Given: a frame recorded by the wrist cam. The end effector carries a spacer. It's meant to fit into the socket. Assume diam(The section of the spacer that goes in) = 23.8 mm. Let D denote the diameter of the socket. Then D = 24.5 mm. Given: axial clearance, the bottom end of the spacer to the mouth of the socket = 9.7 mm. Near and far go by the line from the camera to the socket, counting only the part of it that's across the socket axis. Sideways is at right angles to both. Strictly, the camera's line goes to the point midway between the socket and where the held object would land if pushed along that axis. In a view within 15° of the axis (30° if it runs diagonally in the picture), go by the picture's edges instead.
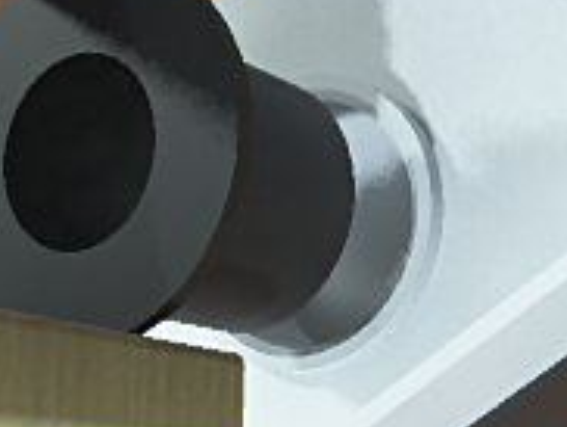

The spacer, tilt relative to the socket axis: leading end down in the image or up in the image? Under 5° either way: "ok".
ok

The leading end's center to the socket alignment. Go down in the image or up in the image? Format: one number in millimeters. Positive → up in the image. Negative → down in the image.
0
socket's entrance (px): [298, 224]
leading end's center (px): [245, 207]
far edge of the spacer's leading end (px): [152, 177]
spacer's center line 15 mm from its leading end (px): [150, 176]
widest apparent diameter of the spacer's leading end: 258 px
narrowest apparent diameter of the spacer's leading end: 203 px
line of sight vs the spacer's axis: 35°
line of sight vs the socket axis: 34°
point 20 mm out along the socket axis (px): [181, 186]
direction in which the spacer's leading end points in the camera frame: [0.59, -0.02, 0.81]
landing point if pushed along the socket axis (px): [299, 224]
